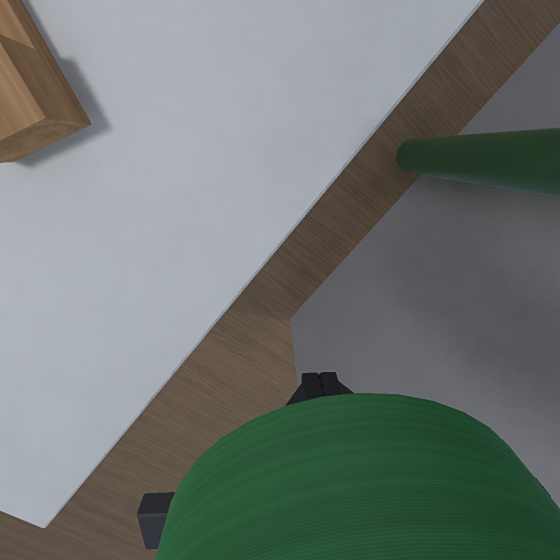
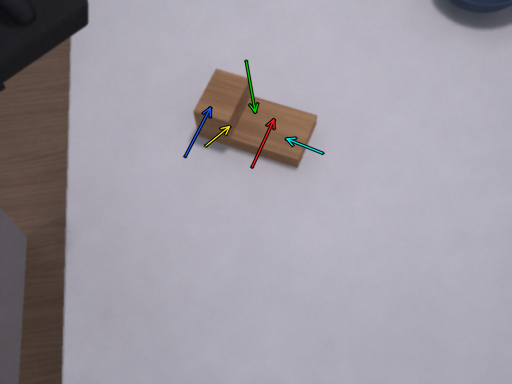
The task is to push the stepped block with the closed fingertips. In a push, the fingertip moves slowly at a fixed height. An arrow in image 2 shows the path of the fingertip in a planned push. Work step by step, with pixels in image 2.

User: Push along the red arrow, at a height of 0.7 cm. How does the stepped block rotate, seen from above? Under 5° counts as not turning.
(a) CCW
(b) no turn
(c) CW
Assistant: Center of mass: [244, 117]
Path: [252, 167] to [273, 119]
Looking along the push, its line passes 2.3 cm right of the center of mass.
Pushing on the right turns it counterclockwise.
Answer: a
